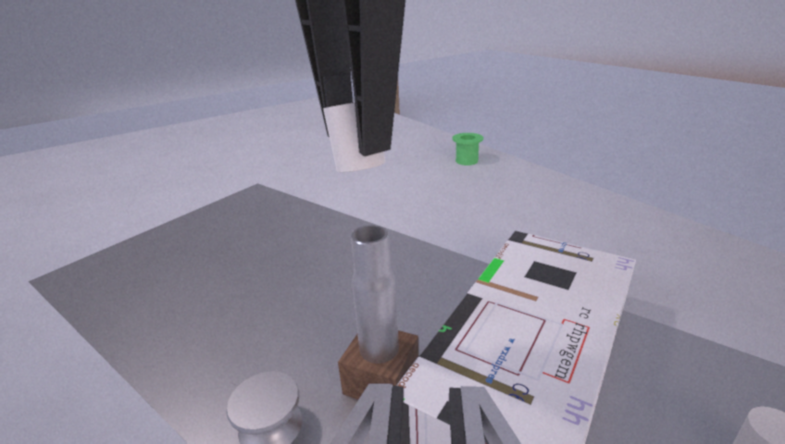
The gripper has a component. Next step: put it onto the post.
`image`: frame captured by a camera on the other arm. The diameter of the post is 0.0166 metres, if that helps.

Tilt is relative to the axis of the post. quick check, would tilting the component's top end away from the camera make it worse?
yes
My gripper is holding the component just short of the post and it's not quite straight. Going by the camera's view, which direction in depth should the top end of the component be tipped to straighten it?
Toward the camera
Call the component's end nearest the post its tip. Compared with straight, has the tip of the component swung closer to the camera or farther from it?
closer
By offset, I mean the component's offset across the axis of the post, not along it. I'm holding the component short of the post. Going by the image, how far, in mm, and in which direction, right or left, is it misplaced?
1.1 mm, left
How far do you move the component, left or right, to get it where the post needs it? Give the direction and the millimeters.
1.1 mm right
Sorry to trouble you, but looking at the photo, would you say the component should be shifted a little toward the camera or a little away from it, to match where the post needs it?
toward
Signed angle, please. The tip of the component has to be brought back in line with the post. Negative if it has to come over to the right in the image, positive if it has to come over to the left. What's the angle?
6°
